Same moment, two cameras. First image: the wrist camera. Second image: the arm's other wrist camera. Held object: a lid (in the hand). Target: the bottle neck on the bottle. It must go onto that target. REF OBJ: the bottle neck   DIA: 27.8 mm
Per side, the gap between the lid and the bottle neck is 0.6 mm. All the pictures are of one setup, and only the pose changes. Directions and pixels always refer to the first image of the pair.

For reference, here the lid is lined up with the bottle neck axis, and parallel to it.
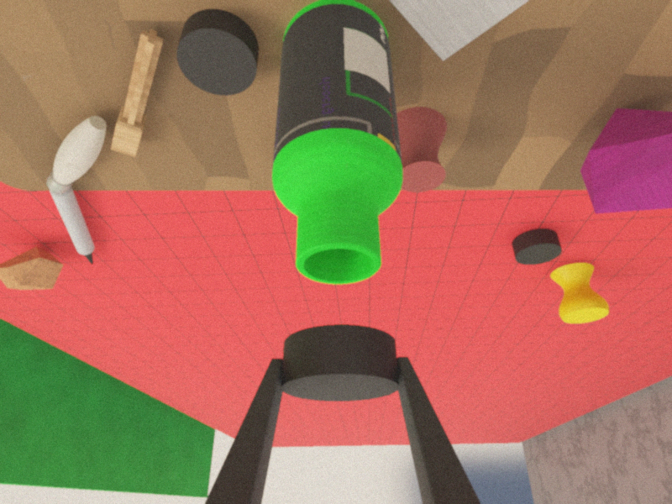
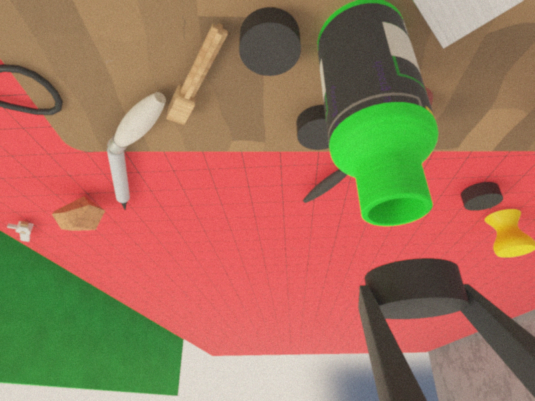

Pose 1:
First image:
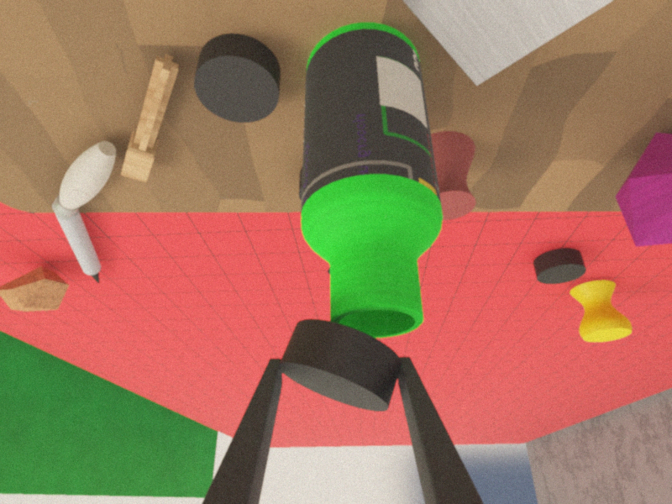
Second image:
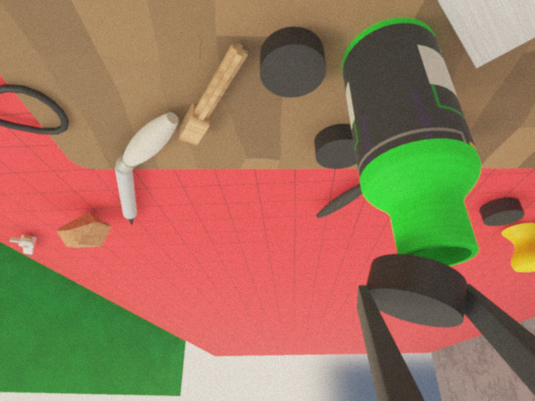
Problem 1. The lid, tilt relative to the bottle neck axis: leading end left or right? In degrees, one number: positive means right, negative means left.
21

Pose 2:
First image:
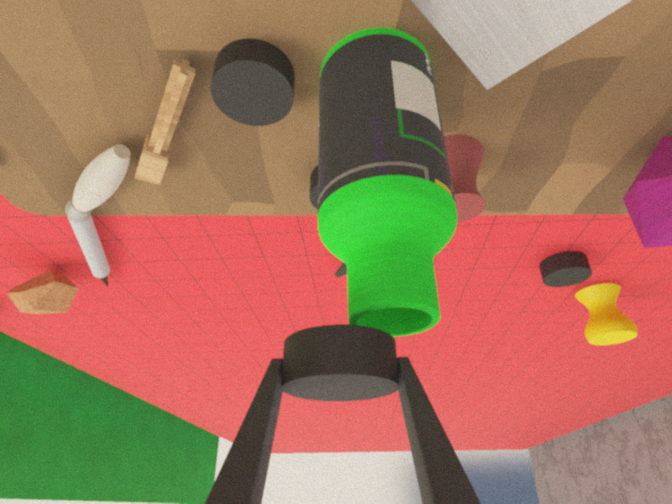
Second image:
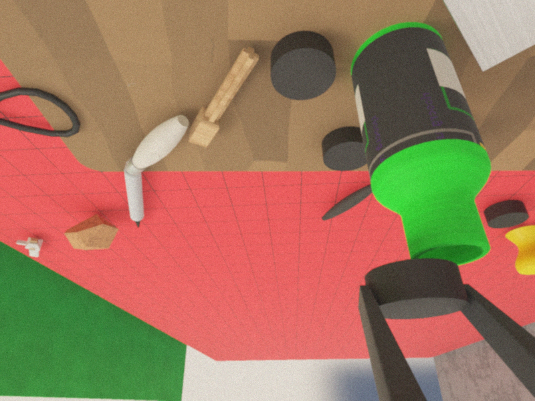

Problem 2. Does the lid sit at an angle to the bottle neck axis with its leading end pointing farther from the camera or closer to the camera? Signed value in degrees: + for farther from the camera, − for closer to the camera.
0

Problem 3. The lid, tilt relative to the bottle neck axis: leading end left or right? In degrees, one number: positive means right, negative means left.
0

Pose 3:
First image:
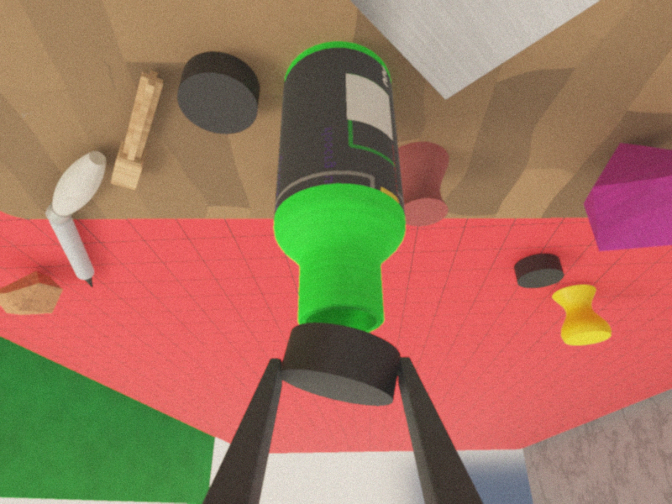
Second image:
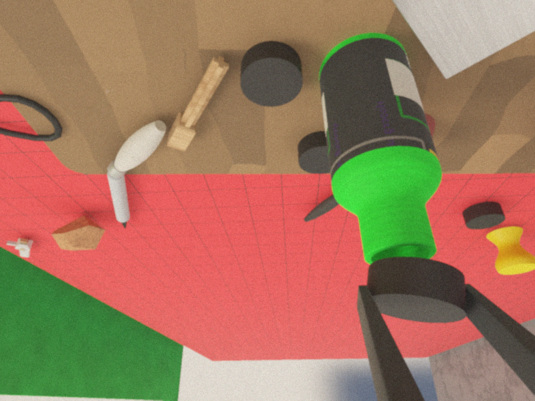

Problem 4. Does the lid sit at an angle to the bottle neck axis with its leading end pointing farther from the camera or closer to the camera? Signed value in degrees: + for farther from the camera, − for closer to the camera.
-1

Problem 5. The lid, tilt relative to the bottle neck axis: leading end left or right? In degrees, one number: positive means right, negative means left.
13
